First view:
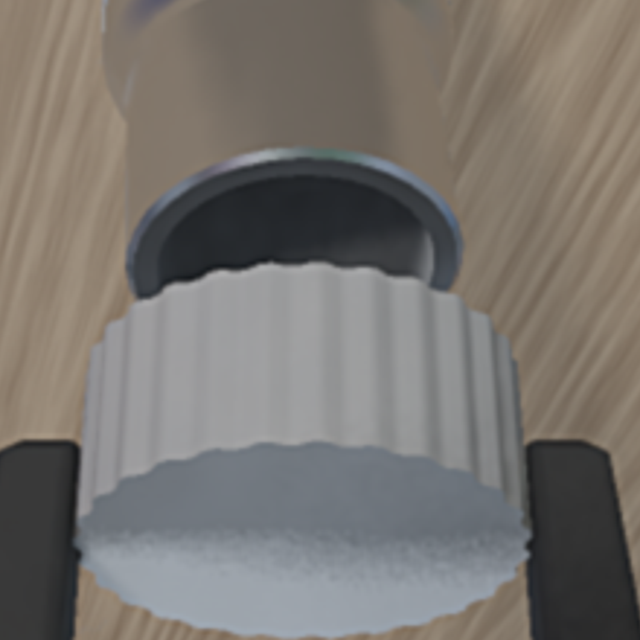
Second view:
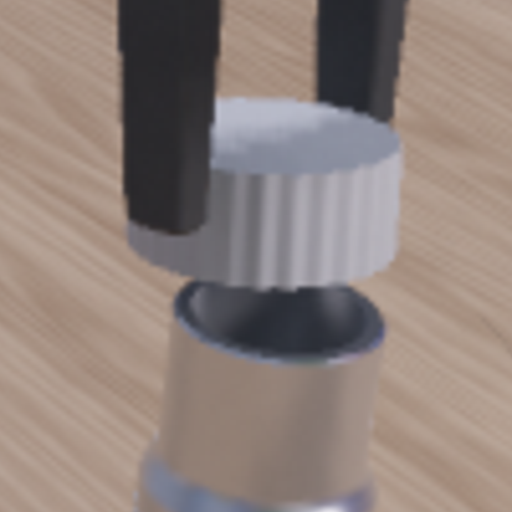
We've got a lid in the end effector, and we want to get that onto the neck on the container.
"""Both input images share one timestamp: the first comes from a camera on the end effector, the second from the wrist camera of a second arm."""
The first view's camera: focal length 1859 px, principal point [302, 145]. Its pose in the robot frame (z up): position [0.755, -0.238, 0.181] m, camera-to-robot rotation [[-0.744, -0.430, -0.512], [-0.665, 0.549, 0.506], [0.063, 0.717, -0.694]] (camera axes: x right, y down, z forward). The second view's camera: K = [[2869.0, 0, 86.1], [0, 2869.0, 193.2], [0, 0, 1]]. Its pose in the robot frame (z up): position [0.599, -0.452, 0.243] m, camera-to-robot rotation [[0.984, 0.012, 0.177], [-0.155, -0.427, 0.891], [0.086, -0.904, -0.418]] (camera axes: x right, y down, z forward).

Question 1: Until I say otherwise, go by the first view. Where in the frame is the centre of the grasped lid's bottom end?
[302, 381]

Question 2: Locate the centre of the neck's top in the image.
[295, 270]

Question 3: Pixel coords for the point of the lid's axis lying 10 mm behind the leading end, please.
[302, 506]

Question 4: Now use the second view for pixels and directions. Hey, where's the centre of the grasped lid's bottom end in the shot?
[260, 244]

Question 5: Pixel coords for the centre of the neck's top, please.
[279, 311]

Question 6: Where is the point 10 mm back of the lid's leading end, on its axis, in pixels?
[264, 162]

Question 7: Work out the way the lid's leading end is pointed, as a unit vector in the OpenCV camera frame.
[-0.03, 0.95, 0.30]

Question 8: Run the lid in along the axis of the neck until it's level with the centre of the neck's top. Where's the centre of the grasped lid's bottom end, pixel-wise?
[253, 300]

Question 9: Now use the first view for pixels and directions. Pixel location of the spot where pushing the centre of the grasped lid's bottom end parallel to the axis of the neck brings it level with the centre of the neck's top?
[296, 302]

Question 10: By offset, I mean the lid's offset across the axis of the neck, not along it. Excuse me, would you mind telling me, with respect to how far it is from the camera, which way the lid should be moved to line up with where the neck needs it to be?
Nearer the camera

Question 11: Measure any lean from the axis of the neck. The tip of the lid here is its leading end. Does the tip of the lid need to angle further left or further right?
Further left

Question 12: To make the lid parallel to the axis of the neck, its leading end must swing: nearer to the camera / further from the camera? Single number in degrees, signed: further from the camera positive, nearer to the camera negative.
+7

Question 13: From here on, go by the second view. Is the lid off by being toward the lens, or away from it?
Away from the lens, 2.0 mm.

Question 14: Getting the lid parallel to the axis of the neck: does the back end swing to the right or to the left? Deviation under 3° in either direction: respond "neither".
right

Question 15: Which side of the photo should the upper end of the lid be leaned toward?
The right.
